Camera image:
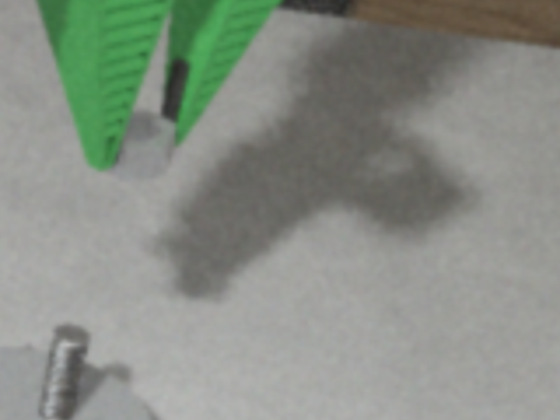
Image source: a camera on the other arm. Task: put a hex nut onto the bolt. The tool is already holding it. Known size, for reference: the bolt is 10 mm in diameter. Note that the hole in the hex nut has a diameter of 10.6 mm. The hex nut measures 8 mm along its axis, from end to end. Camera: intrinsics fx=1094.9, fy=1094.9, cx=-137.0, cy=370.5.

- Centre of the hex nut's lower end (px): (135, 161)
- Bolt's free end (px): (72, 333)
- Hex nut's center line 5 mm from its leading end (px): (136, 143)
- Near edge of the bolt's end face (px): (69, 343)
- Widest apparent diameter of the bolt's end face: 38 px
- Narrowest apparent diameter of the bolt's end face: 20 px
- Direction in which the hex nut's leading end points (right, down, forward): [0.12, 0.72, 0.68]
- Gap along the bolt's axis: 47 mm
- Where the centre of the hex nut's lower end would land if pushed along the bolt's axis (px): (98, 326)
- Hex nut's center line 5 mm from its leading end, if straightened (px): (139, 141)
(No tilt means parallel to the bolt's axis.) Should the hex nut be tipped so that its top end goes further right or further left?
right
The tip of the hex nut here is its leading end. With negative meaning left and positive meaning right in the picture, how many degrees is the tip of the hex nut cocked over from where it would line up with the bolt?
8°
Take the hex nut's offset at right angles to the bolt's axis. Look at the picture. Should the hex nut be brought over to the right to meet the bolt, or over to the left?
left
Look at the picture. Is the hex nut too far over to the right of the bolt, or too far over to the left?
right
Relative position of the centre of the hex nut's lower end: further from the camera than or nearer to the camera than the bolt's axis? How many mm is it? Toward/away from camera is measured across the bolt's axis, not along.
Further, 6 mm
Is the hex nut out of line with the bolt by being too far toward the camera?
No
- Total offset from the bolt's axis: 9 mm
